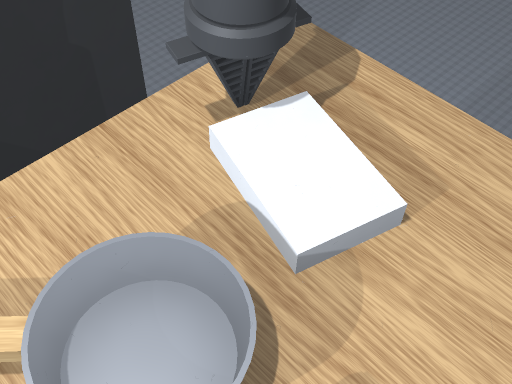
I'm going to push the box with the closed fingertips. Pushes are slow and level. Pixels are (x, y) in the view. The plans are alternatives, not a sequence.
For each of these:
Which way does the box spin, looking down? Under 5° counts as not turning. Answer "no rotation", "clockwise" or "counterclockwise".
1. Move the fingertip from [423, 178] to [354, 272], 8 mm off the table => clockwise
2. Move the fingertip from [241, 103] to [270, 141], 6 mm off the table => no rotation
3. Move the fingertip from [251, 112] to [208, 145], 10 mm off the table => counterclockwise
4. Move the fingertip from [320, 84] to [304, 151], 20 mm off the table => counterclockwise
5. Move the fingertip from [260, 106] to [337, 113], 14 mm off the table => clockwise
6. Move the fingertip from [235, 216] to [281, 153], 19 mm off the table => clockwise
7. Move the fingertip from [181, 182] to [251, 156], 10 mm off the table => clockwise
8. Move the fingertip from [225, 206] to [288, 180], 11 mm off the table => no rotation
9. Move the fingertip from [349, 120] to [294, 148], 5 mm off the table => counterclockwise
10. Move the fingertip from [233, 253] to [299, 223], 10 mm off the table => counterclockwise
